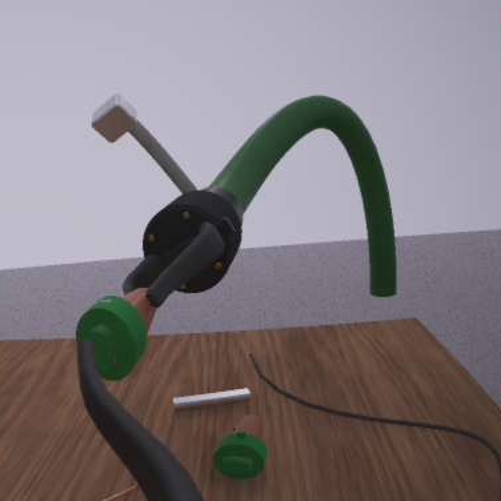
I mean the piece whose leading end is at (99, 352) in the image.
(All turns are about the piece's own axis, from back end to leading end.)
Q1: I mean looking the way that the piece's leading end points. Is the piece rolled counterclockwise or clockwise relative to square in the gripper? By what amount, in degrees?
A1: counterclockwise, 27°

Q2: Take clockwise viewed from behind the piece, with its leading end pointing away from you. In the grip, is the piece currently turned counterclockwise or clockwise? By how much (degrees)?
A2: counterclockwise, 27°

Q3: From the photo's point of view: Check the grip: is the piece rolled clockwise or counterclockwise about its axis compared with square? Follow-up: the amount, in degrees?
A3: clockwise, 27°
